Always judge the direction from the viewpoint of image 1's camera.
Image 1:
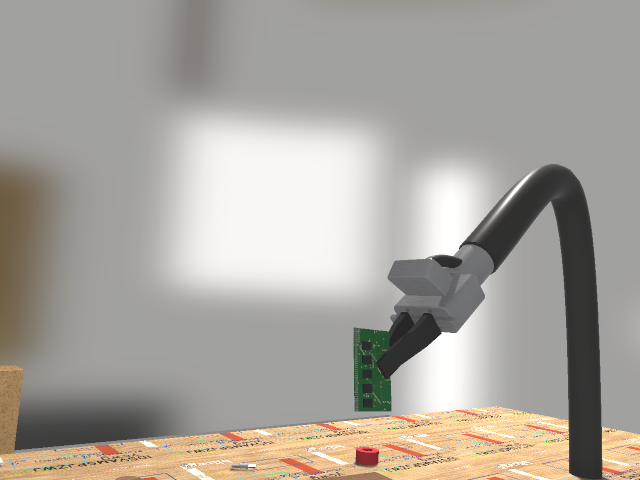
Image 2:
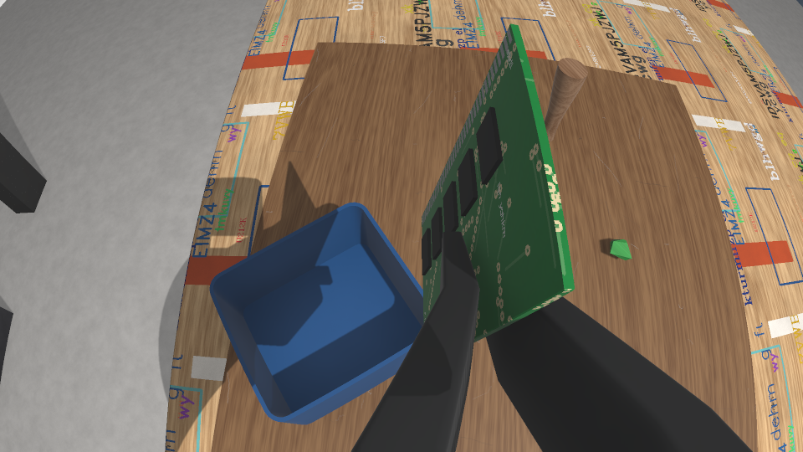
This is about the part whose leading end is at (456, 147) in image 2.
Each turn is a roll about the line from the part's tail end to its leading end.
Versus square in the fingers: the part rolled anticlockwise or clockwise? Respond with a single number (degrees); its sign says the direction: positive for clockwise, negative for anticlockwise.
-9
